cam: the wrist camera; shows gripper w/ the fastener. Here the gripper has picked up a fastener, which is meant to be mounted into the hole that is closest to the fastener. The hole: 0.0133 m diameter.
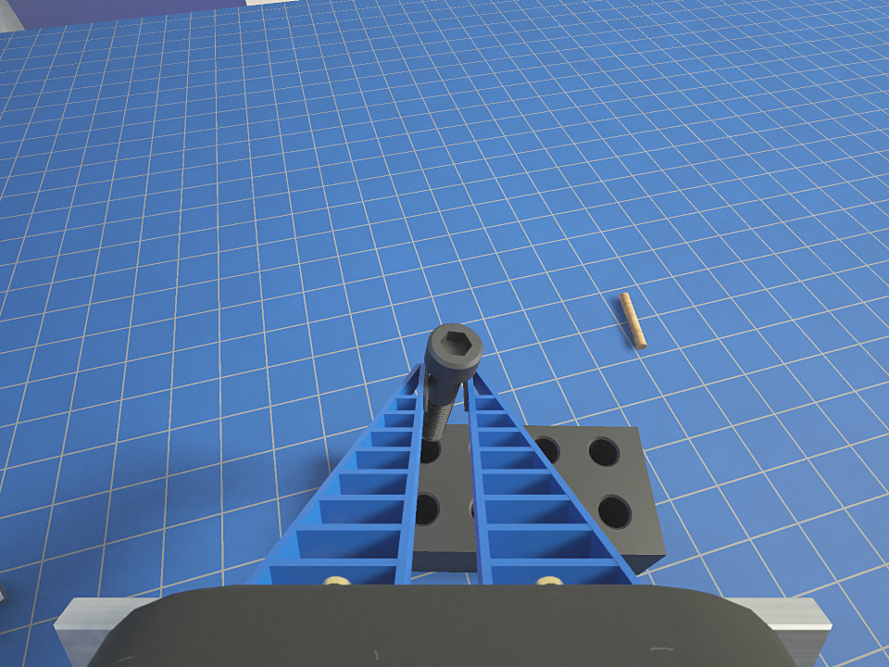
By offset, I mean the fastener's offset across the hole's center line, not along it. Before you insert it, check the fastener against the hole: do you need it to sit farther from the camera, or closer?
Farther
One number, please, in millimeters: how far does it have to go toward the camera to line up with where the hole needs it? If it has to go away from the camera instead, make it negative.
-3.9 mm
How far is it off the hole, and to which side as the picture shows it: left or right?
3.0 mm to the right
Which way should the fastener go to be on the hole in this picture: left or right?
left
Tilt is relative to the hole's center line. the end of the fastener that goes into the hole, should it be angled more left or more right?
right
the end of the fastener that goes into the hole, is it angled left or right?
left
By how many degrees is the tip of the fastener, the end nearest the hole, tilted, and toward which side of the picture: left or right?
9° to the left
